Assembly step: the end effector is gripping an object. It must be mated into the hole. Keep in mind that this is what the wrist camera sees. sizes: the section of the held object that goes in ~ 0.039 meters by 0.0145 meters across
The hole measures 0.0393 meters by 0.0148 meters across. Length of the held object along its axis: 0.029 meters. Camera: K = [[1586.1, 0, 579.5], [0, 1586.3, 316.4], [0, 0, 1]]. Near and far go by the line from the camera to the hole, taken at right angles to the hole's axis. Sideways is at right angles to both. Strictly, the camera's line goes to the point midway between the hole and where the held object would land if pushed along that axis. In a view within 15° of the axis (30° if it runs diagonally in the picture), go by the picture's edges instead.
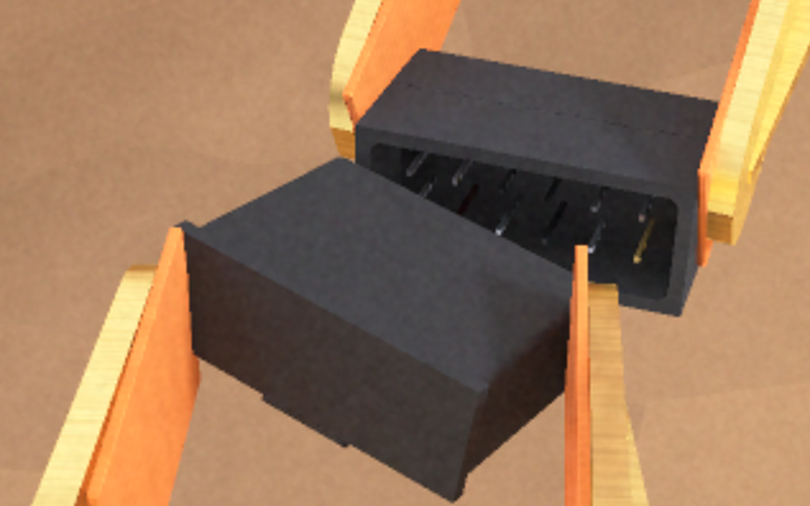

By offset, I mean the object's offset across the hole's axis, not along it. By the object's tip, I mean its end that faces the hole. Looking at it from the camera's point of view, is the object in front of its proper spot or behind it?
behind
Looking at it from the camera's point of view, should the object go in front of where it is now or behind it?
front
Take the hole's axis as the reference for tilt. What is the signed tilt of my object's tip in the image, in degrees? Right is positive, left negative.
16.2°
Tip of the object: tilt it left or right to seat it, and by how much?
Left by 16.2°
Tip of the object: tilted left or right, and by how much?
Right by 16.2°
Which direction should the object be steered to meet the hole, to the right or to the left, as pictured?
It should be steered to the right.
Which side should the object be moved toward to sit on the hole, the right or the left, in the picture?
right
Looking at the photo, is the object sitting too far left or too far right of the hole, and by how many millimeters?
Too far left, 4 mm
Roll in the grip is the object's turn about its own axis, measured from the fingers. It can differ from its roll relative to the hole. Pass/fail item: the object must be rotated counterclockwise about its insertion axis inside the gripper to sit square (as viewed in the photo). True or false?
True
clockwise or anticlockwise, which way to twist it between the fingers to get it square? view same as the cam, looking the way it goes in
anticlockwise
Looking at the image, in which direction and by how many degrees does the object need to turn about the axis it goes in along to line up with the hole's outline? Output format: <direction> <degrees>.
counterclockwise 7.8
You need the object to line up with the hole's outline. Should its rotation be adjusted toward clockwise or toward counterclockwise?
It should be adjusted toward counterclockwise.
